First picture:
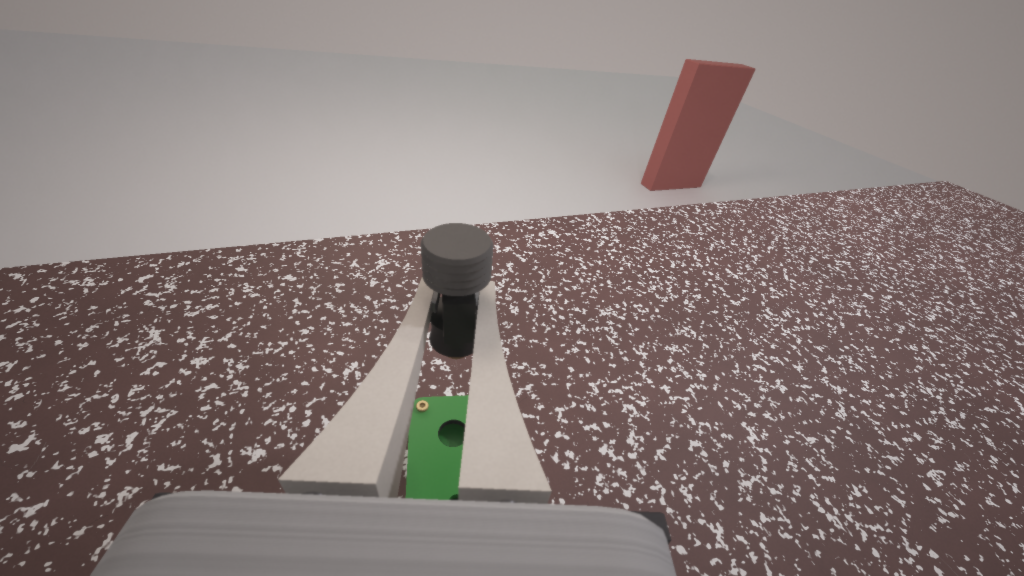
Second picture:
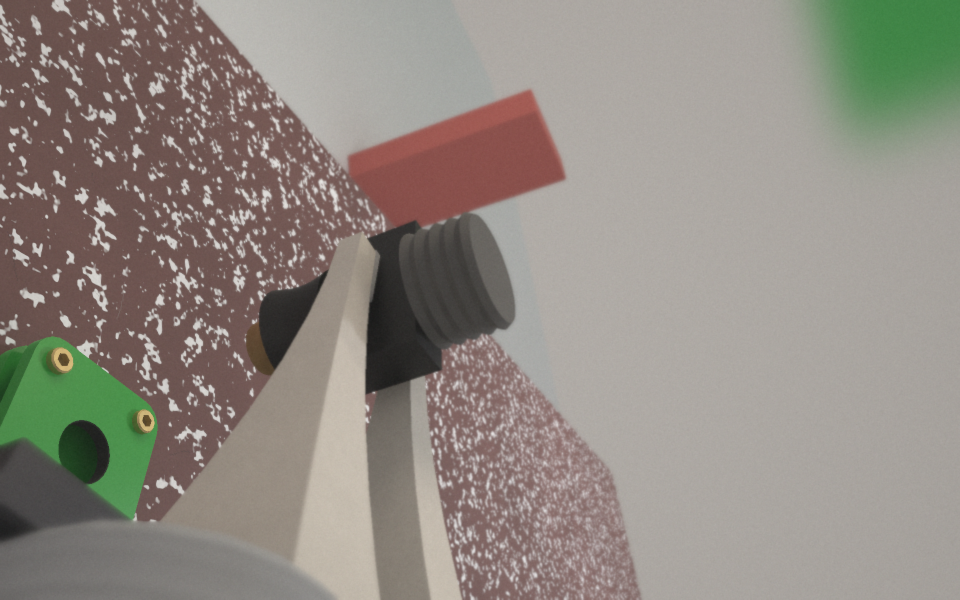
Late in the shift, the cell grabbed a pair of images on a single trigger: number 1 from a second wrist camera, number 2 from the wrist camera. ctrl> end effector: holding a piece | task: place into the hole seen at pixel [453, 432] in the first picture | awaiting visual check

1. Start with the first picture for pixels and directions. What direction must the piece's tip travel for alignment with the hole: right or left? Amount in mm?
1.5 mm right

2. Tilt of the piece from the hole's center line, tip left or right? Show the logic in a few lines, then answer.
Tip at [456, 349]
50 mm back along its center line: [457, 243]
If it were straight, that would be at [464, 244]
The difference has a component of 7.5 px left
At about 3.13 px/mm, that's 7.5 / 3.13 = 2.4 mm
Its back end leans asin(2.4 / 50) = 3° that way, so its tip points right
Answer: Right

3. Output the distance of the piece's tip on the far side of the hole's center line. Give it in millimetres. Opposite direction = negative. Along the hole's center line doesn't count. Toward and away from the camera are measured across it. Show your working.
The first picture: tip at [456, 349], hole at [453, 432]
The second picture: tip at [262, 349], hole at [85, 451]
Let g be the gap along the axis, d the offset away from the first picture's camera, and s the offset to the right in the first picture
s ≈ -1.5 mm
In the first picture it looks 31.5 mm out along the axis: 0.51 g + 0.86 d + 0.01 s = 31.5
In the second picture it looks 34.9 mm out along the axis: 0.73 g + 0.5 d + 0.46 s = 34.9
Solving: g = 39.8 mm, d = 13.0 mm
Answer: 13.0
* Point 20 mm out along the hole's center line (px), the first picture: [455, 406]
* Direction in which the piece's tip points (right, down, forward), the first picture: [-0.09, 0.77, 0.63]
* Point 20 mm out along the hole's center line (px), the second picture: [166, 428]
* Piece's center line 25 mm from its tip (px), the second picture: [369, 312]
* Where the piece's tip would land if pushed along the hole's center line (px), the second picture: [103, 398]
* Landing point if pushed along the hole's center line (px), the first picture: [452, 407]

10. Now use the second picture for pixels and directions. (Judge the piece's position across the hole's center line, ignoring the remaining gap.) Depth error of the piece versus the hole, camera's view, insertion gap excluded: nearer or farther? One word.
farther

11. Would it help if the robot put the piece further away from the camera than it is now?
No
